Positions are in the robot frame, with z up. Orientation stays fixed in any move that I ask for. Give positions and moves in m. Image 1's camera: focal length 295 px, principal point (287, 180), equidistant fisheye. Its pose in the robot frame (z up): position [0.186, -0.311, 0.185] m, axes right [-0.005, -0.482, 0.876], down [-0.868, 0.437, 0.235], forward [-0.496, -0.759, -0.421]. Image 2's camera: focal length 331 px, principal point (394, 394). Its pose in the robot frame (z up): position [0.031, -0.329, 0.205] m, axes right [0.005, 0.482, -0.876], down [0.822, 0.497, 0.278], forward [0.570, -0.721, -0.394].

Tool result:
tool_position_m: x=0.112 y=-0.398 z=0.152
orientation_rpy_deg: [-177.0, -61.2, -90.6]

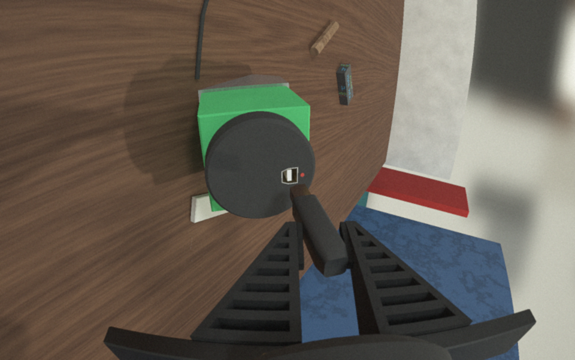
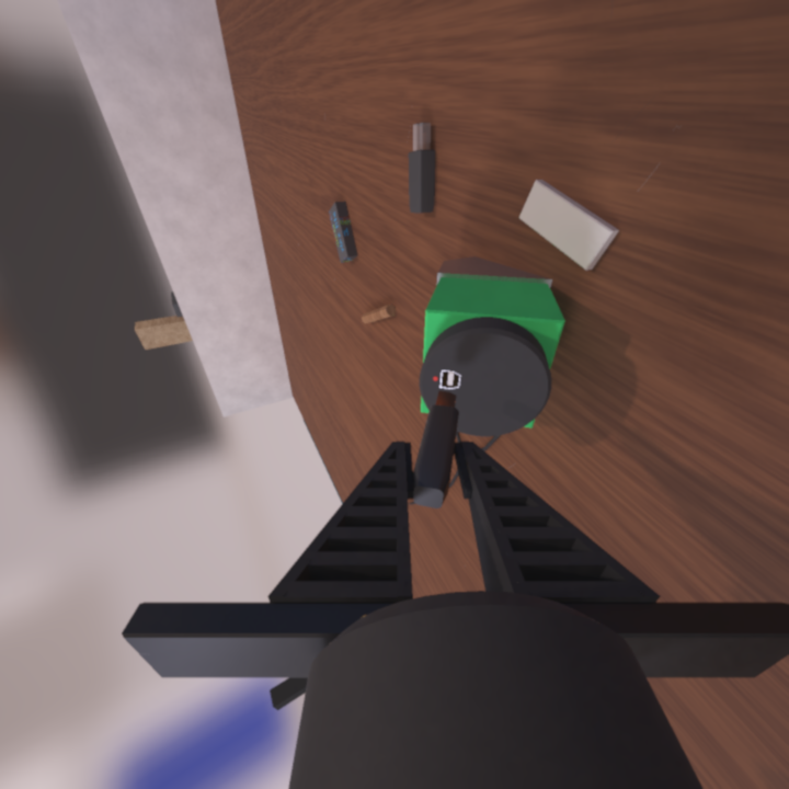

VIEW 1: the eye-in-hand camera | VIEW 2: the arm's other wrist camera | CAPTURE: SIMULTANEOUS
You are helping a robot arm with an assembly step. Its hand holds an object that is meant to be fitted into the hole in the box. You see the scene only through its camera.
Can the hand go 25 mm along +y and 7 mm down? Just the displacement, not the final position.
x=0.000 y=0.025 z=-0.007

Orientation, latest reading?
[-177.0, -61.2, -90.6]

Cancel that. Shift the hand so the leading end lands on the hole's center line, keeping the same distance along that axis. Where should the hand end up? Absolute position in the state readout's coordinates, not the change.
x=0.112 y=-0.398 z=0.152
